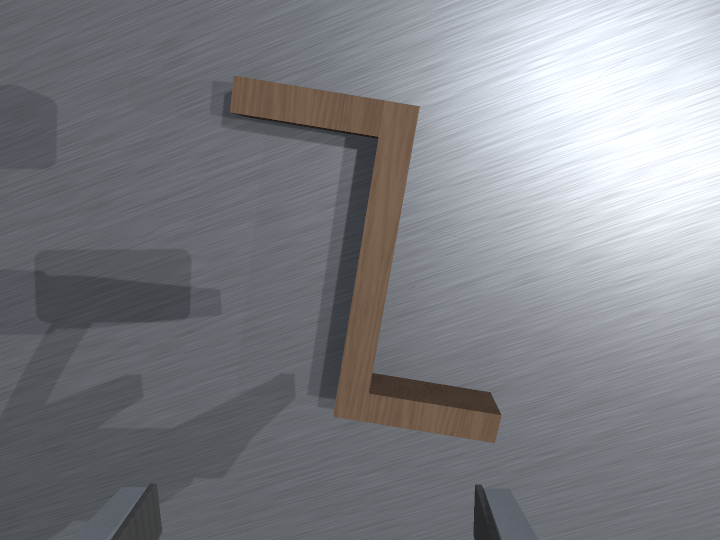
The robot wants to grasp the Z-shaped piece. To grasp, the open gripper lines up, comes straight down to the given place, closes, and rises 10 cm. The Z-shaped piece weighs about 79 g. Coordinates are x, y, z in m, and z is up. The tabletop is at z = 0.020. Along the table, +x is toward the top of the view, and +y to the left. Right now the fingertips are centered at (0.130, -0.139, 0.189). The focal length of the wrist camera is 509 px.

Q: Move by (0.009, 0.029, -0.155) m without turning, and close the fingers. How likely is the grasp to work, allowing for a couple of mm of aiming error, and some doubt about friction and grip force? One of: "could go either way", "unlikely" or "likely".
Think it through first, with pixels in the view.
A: Open fingertips: (226, 294) and (363, 293)
Their height above the table: 0.015 m
Way in: a finger hits the Z-shaped piece at (363, 287).
Answer: unlikely
